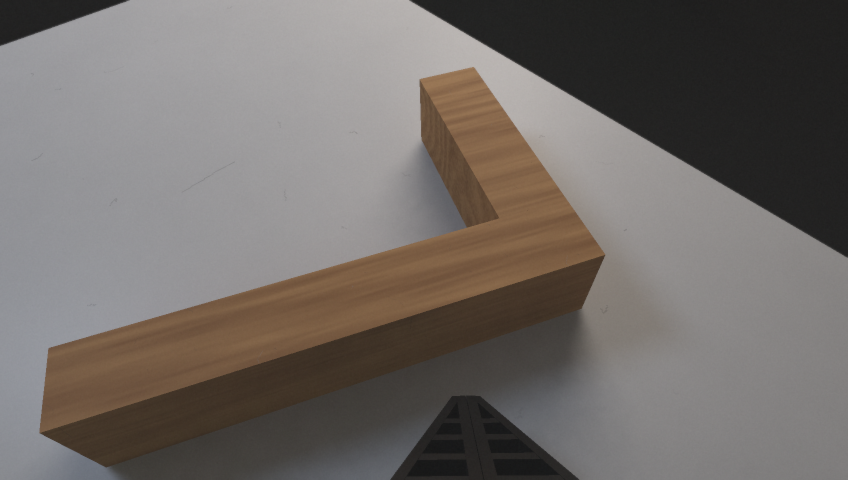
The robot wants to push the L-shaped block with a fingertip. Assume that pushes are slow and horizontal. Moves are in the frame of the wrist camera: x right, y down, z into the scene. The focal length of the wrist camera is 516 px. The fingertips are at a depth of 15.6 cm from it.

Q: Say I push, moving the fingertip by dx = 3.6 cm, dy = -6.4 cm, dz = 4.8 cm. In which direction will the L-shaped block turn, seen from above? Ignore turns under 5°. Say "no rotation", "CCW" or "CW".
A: CCW
